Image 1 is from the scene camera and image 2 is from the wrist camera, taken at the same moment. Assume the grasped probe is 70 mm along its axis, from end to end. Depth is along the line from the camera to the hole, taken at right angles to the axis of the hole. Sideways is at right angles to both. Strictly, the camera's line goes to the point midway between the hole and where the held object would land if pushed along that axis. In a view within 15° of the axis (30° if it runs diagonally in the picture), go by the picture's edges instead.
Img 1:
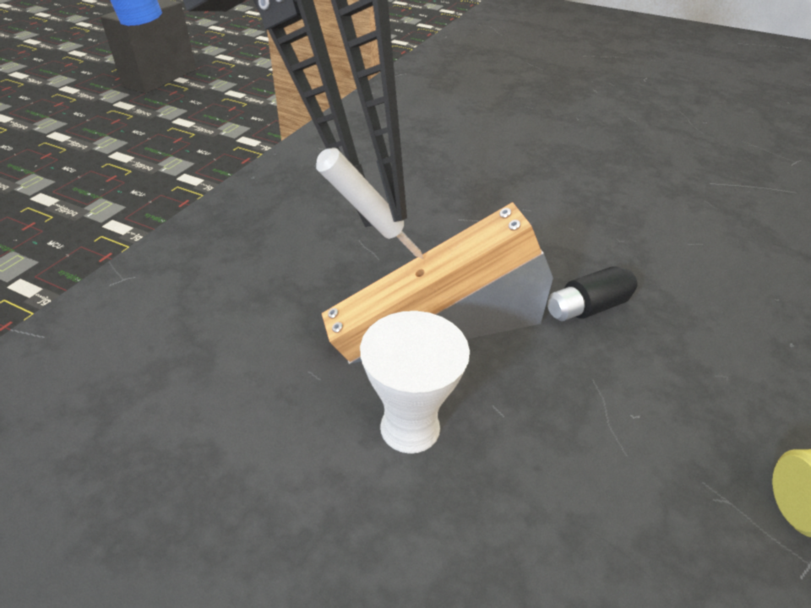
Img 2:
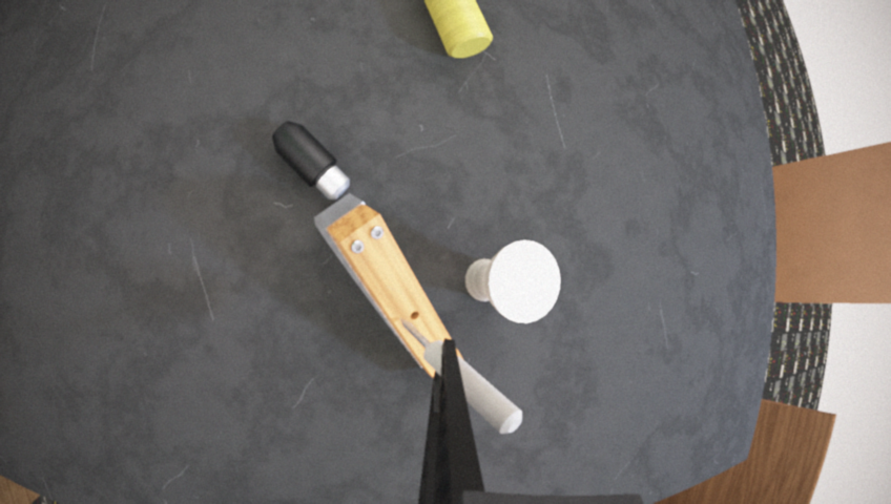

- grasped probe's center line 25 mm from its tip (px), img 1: (392, 227)

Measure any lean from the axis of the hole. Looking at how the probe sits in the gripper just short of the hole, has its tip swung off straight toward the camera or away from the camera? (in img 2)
Its tip has swung 9° toward the camera.

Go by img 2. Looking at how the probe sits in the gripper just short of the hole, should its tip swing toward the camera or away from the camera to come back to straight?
Its tip should swing 9° away from the camera.
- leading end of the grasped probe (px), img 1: (423, 258)
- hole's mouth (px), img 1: (419, 273)
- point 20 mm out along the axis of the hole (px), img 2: (438, 337)
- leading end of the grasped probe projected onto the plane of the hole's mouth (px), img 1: (423, 259)

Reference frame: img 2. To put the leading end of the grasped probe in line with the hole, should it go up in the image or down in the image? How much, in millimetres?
up, 5.4 mm

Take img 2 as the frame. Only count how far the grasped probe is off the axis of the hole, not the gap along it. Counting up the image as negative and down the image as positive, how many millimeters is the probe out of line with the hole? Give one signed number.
+5.4 mm

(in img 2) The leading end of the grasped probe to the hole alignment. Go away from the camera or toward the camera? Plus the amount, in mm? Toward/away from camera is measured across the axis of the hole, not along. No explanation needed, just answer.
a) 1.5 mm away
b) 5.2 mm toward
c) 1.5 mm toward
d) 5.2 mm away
d

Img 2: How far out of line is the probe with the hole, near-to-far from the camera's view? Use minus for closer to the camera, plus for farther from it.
-5.2 mm
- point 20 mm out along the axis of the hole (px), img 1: (400, 243)
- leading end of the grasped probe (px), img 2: (400, 318)
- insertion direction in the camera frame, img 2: [-0.54, -0.33, 0.78]
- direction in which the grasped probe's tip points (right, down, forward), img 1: [0.53, 0.46, 0.71]
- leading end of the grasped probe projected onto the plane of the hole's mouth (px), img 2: (399, 317)
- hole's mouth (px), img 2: (414, 315)
